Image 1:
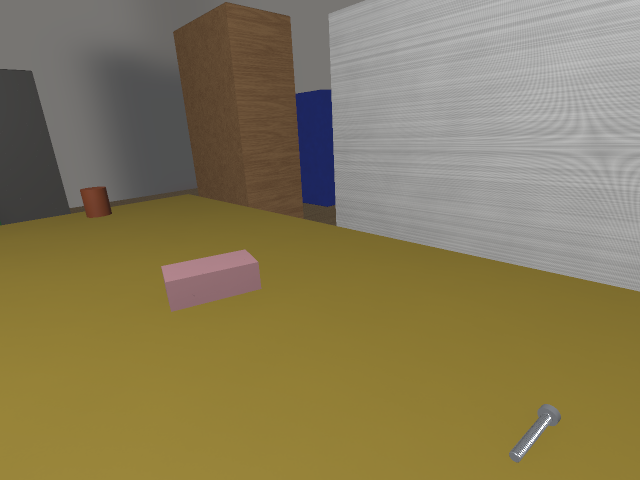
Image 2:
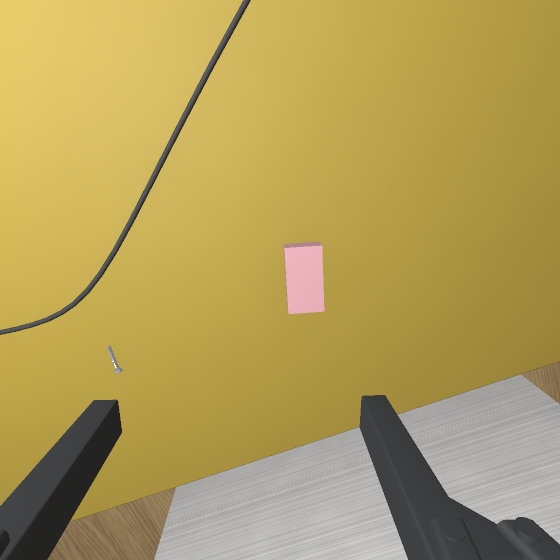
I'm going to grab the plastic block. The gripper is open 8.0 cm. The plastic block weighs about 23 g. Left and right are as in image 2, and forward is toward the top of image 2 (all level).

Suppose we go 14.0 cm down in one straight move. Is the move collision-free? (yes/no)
yes
